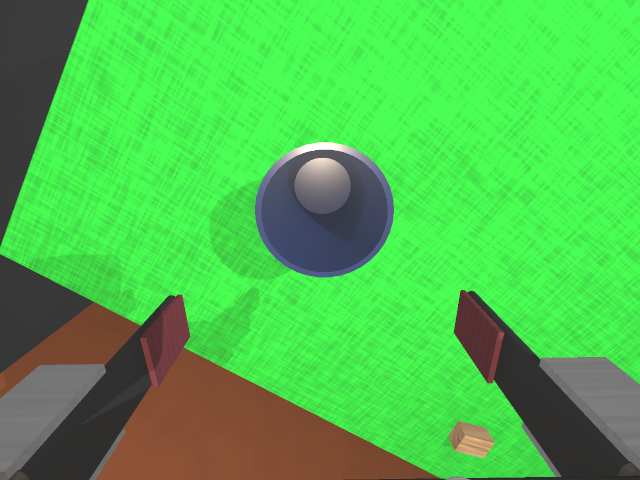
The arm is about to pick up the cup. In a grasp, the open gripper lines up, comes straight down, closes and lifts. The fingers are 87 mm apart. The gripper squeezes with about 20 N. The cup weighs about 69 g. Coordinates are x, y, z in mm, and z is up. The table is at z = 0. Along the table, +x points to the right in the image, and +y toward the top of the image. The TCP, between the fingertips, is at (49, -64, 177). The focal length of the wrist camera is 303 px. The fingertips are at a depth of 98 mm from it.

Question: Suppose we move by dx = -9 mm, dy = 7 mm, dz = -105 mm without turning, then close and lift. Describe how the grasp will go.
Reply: A finger hits the cup on the way in.

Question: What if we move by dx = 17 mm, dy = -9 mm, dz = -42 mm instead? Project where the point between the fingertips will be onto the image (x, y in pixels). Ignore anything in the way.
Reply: (357, 278)

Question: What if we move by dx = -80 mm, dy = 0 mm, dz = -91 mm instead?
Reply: (188, 228)

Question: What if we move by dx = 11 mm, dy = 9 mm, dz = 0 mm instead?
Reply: (355, 287)

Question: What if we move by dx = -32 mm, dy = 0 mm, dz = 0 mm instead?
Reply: (221, 313)
